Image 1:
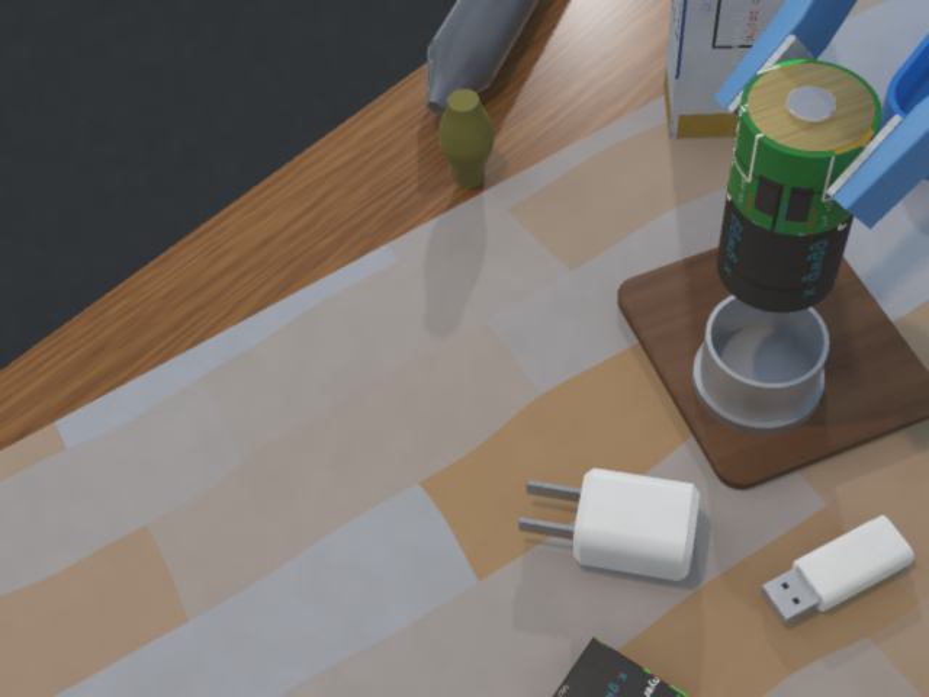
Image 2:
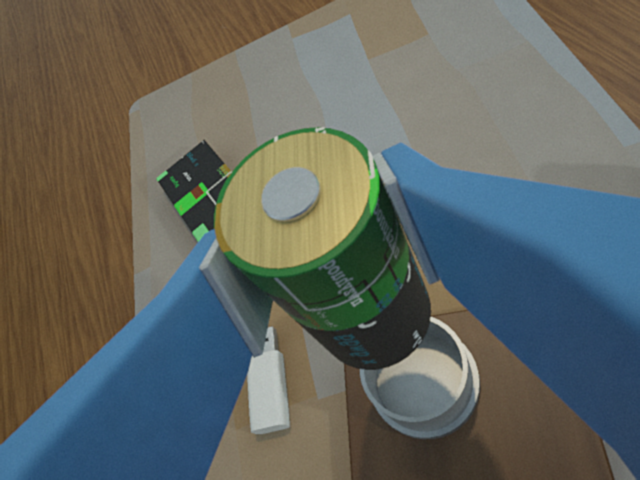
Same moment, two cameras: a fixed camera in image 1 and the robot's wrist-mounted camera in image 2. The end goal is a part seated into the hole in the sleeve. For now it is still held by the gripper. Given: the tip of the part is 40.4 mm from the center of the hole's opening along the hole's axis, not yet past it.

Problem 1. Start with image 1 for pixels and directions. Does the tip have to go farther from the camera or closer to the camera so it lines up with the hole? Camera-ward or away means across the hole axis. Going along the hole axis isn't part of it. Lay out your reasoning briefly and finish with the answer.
Image 1: tip at (776, 266), hole at (767, 336)
Image 2: tip at (372, 312), hole at (411, 365)
Let g be the gap along the axis, d the offset away from image 1's camera, and s the offset to the right in image 1
s ≈ -2.0 mm
In image 1 it looks 19.7 mm out along the axis: 0.59 g + 0.81 d = 19.7
In image 2 it looks 17.8 mm out along the axis: 0.31 g - 0.88 d - 0.36 s = 17.8
Solving: g = 40.5 mm, d = -5.2 mm
=> Farther
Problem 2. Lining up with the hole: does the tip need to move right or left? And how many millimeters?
Right, 2.0 mm
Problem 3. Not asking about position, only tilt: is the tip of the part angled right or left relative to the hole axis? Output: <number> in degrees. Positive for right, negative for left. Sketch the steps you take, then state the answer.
Tip at (776, 266)
50 mm back along its center line: (803, 138)
If it were straight, that would be at (805, 140)
The difference has a component of 1.8 px left
At about 4.18 px/mm, that's 1.8 / 4.18 = 0.4 mm
Its rear end leans asin(0.4 / 50) = 0° that way
=> 0
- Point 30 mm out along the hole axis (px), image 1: (781, 277)
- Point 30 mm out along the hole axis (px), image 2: (392, 338)
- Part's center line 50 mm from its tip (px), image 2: (312, 225)
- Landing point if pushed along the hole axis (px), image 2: (402, 353)
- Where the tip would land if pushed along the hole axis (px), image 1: (757, 348)
